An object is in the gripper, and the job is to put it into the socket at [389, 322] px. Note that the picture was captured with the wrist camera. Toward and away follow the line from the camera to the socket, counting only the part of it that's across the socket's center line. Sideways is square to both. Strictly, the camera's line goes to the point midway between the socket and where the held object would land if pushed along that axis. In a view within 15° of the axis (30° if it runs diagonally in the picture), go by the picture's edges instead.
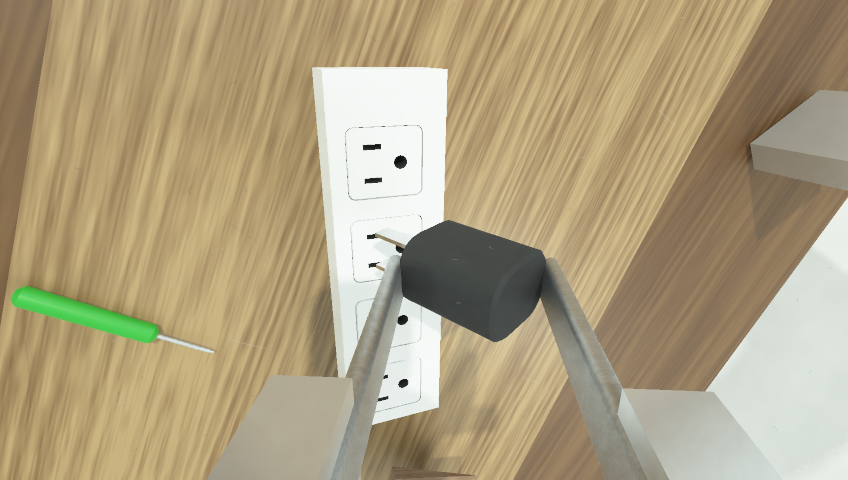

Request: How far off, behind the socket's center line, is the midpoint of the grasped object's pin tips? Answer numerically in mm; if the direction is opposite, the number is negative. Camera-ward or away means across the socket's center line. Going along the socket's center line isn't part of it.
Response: -41.7

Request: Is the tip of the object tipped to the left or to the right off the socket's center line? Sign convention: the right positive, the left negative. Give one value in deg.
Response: -26

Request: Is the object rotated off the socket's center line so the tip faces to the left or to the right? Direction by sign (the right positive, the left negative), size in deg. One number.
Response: -26

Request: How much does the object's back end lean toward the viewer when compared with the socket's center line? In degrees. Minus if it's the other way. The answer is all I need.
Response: -16

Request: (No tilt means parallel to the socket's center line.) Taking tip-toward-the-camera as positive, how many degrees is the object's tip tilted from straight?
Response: 16 degrees

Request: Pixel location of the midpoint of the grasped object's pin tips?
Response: (390, 242)

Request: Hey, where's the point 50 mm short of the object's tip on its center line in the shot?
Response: (508, 290)

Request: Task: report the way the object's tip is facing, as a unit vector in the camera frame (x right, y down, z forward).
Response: [-0.76, -0.29, 0.58]

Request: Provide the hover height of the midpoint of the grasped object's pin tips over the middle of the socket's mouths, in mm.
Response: 14.8 mm

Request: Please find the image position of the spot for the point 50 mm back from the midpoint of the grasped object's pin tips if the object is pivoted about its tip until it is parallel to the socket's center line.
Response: (440, 311)

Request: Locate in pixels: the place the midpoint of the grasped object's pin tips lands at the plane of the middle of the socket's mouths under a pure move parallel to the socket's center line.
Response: (380, 229)
